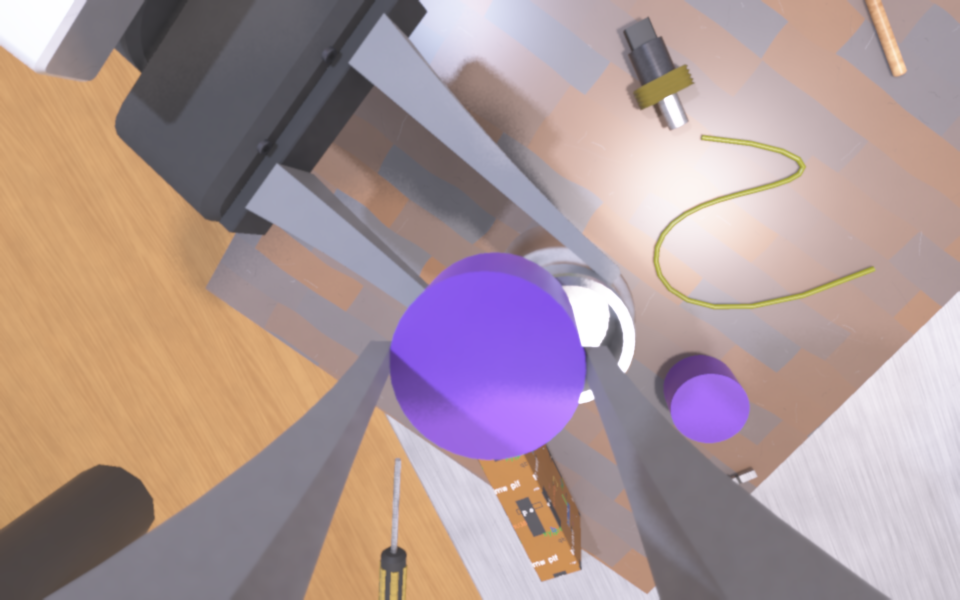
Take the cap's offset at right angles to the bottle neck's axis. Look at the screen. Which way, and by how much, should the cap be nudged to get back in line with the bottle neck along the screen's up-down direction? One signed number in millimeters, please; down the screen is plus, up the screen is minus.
+2 mm

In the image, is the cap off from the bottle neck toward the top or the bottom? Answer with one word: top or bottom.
top

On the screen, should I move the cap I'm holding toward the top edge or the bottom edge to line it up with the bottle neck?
bottom

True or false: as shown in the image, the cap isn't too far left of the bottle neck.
False

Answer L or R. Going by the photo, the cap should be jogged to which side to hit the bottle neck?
R
